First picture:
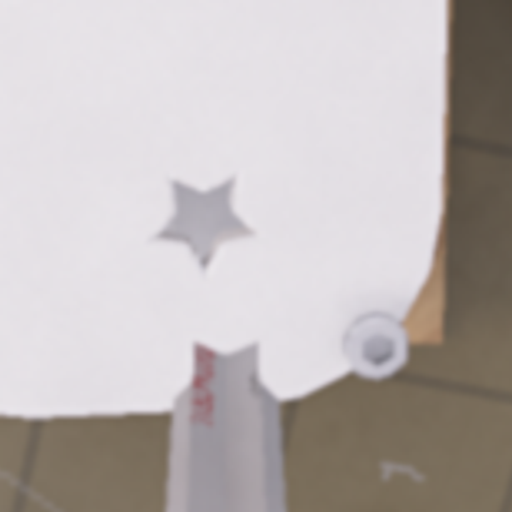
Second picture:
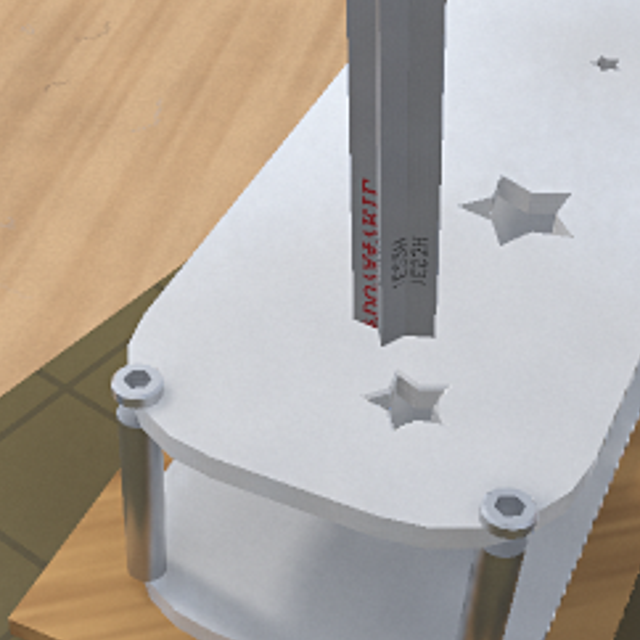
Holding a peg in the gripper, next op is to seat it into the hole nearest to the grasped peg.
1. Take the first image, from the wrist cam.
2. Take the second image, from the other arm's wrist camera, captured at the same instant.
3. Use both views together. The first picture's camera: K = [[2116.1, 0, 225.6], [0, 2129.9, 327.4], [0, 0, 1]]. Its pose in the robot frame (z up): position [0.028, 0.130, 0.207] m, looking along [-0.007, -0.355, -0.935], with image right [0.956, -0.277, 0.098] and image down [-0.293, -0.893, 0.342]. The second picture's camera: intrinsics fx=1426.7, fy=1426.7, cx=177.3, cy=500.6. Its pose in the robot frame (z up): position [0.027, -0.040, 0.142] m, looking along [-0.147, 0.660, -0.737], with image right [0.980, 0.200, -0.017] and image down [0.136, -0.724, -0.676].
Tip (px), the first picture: (226,382)
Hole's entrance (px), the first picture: (205,221)
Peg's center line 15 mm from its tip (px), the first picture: (226,460)
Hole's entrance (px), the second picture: (409,401)
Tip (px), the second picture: (399,320)
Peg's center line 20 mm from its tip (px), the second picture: (400,135)
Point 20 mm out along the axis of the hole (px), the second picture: (431,251)
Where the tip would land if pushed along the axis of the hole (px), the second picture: (382,447)
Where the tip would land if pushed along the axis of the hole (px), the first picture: (206,308)

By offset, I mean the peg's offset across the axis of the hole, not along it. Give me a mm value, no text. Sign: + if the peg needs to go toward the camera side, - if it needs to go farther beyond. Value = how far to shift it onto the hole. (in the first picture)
8

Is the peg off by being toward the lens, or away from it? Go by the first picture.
Away from the lens, 8 mm.

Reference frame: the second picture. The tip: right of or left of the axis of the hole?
Left

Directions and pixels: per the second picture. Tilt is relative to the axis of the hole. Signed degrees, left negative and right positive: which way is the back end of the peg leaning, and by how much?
-5°
